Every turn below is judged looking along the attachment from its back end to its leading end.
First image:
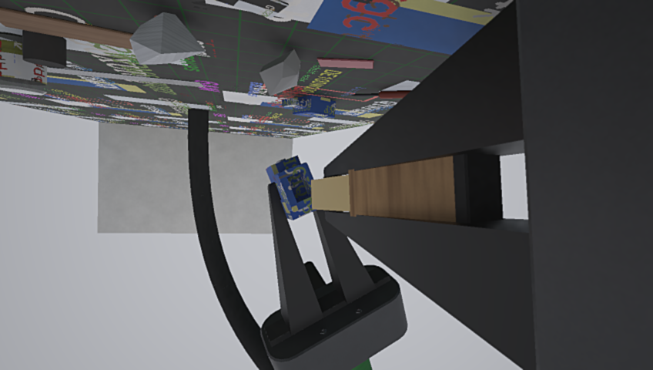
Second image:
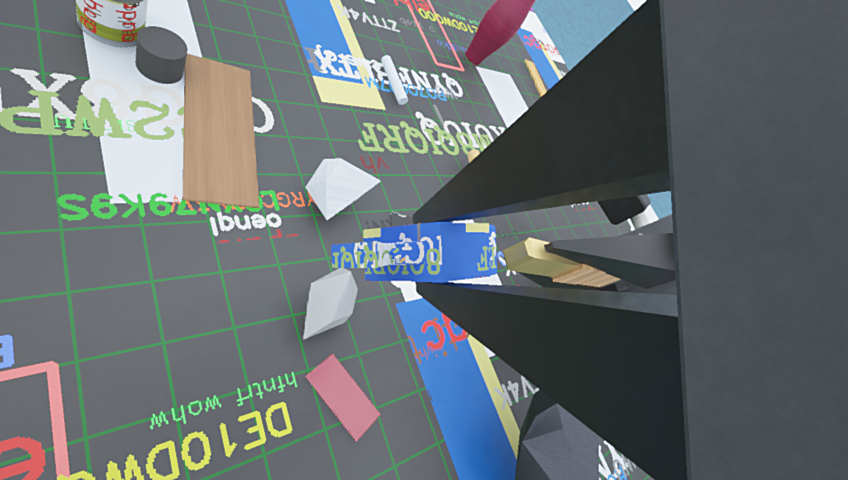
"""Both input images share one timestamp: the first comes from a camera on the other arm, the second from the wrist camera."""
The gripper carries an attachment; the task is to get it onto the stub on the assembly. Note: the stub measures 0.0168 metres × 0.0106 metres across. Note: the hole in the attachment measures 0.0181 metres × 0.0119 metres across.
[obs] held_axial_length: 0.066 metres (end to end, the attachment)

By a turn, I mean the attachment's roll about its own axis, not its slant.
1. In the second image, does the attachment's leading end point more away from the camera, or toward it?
Away

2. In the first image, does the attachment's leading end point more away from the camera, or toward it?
Toward
